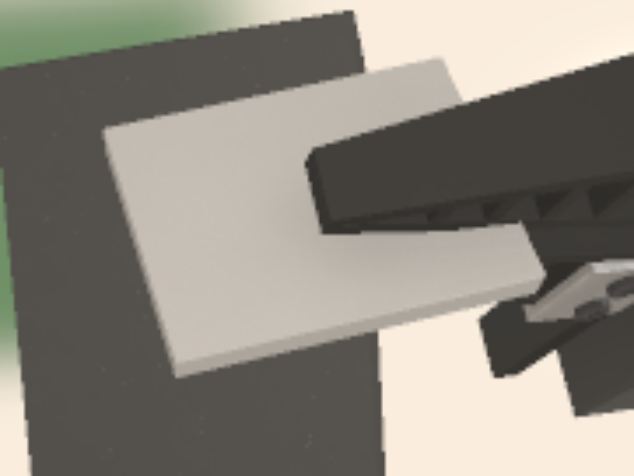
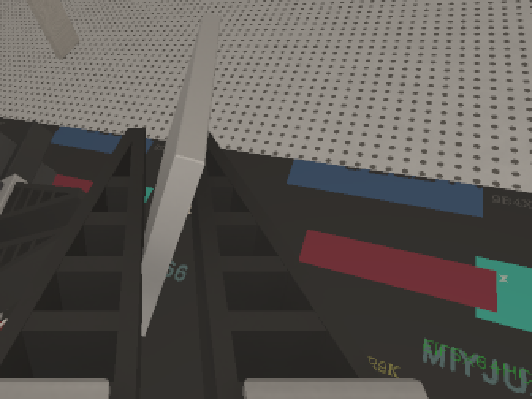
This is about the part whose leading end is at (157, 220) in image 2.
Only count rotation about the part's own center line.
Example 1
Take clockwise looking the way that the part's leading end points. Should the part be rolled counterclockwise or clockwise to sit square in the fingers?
counterclockwise
